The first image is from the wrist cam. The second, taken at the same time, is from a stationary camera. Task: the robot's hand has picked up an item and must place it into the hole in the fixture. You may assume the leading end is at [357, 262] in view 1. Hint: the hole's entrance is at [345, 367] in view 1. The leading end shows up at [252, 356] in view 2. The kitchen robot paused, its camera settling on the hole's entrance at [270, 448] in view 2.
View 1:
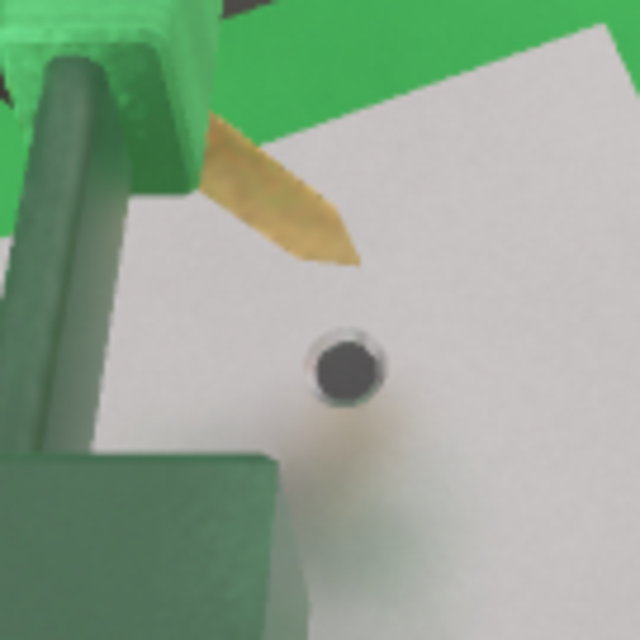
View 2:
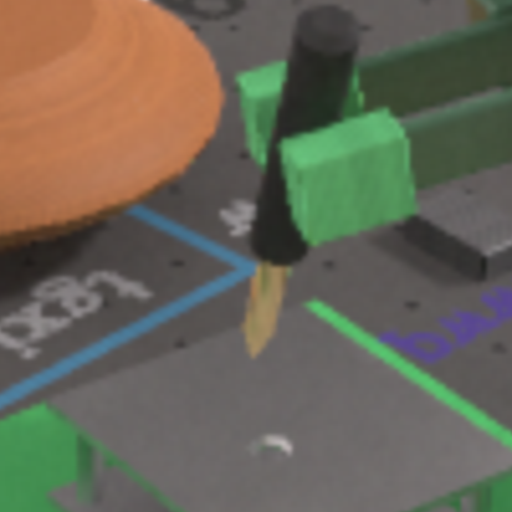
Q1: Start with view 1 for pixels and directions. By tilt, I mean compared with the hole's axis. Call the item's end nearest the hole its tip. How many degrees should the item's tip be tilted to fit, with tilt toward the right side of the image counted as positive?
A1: -20°

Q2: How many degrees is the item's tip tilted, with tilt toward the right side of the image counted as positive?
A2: 20°
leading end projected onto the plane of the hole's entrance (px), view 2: [248, 441]

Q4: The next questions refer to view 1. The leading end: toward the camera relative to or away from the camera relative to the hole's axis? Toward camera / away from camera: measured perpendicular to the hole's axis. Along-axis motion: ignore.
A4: away
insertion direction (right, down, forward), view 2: [0.05, 0.84, 0.54]

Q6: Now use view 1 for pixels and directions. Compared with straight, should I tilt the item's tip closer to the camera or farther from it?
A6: Farther from the camera.

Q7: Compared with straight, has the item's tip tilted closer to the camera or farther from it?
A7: Closer to the camera.
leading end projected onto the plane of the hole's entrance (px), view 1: [377, 333]
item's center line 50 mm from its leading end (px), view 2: [297, 162]
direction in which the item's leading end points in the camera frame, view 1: [0.38, 0.40, 0.83]
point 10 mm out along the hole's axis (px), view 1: [331, 329]
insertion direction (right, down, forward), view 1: [0.02, 0.42, 0.91]
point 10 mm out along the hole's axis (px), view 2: [273, 399]

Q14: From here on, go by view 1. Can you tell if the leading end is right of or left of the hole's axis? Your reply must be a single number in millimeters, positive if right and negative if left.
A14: +4
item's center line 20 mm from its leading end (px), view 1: [226, 167]

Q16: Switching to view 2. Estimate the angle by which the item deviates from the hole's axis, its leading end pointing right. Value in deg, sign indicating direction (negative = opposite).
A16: -6
